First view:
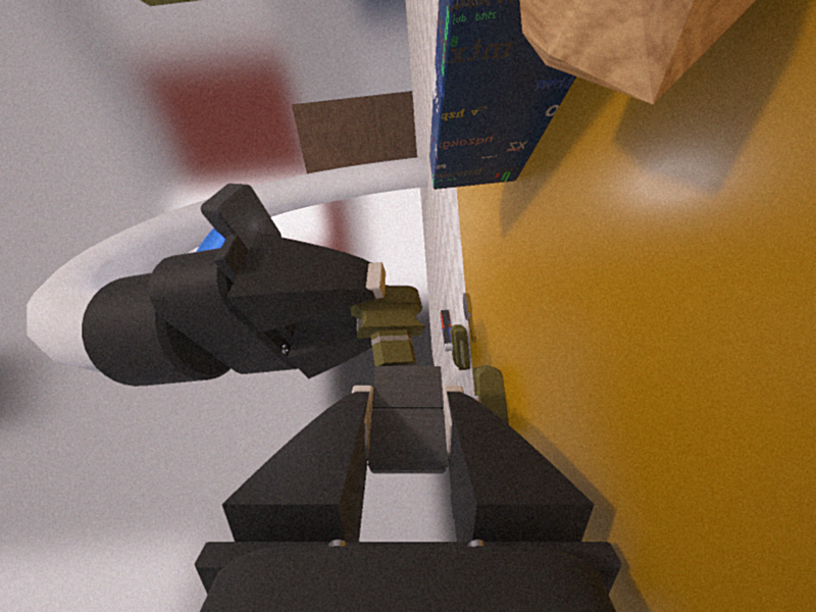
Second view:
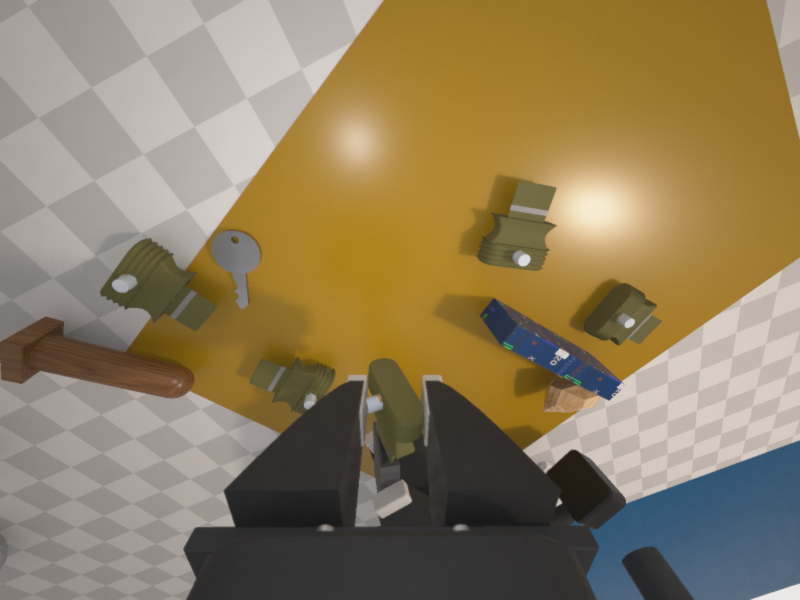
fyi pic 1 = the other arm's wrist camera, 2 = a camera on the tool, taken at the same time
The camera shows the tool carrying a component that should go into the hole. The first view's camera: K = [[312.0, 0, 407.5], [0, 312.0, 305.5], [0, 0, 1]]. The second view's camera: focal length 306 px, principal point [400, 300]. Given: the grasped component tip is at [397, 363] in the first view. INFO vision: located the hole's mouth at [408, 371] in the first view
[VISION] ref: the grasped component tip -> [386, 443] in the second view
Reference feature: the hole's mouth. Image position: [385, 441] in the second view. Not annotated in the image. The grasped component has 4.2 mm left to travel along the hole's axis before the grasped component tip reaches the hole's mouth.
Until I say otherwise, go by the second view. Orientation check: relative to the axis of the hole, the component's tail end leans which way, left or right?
Right
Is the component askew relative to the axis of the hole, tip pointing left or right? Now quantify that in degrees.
Left, 5 deg
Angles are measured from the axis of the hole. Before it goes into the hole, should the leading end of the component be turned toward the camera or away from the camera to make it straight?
toward
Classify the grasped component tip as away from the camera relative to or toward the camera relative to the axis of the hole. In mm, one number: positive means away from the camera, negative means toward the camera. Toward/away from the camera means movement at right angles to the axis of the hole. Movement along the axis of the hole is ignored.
-5
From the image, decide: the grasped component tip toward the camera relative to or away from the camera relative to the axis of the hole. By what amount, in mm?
Toward, 5 mm
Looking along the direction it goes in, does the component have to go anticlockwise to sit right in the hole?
No
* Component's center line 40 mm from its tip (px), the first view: [386, 301]
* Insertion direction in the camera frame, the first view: [0.00, 0.78, -0.62]
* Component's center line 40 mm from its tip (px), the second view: [394, 395]
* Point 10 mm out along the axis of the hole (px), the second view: [385, 428]
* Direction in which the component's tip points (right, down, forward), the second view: [-0.12, 0.83, 0.55]
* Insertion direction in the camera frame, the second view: [-0.01, 0.92, 0.40]
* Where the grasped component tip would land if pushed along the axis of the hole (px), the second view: [386, 449]
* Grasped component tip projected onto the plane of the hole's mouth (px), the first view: [397, 371]
